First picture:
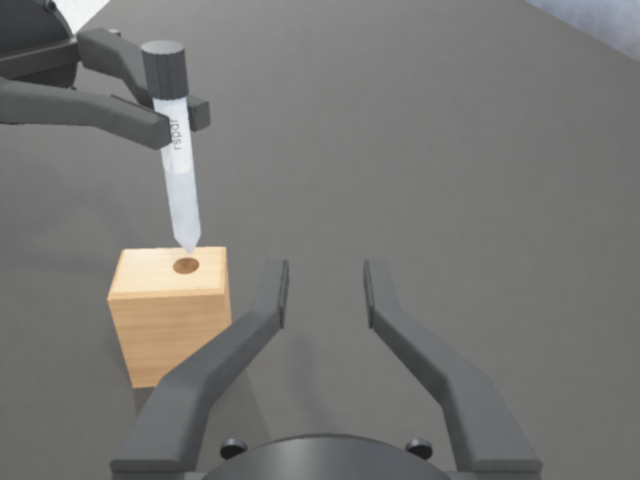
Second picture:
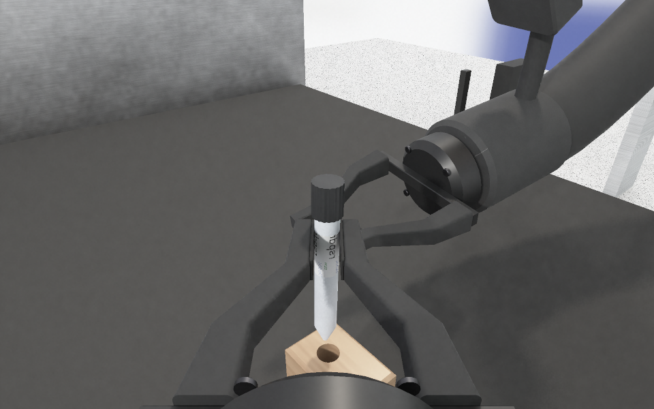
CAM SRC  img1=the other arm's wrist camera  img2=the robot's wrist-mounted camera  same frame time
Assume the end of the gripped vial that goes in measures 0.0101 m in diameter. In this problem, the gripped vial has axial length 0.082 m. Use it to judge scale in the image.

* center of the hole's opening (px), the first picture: (186, 265)
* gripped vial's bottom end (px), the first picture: (190, 251)
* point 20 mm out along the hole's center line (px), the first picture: (180, 227)
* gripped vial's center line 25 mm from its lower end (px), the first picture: (183, 201)
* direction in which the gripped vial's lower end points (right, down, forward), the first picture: [-0.08, 0.77, 0.63]
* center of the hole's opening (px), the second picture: (328, 352)
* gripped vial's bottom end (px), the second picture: (325, 338)
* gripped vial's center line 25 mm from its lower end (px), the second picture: (325, 297)
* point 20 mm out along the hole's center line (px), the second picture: (328, 322)
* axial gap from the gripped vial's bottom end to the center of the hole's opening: 7.6 mm
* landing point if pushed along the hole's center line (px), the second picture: (325, 349)
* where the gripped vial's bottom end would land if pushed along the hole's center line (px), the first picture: (191, 265)
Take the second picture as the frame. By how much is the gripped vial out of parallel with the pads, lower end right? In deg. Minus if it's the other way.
-1
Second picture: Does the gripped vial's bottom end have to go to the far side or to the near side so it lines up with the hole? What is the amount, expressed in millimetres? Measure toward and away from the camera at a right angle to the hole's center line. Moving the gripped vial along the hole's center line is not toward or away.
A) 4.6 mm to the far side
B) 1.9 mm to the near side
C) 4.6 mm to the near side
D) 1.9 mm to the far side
B
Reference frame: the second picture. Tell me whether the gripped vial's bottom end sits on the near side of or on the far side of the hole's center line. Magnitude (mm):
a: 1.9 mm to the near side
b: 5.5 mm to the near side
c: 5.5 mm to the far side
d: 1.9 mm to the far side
d
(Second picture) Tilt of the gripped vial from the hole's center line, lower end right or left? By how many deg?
1 degree left
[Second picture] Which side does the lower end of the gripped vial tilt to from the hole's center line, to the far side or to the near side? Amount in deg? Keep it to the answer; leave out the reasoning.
1 degree to the near side
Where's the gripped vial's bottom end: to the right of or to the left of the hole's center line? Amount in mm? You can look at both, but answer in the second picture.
1.4 mm left
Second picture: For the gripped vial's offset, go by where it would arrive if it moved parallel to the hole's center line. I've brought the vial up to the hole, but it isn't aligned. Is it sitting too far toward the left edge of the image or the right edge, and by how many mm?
The left edge, 1.4 mm
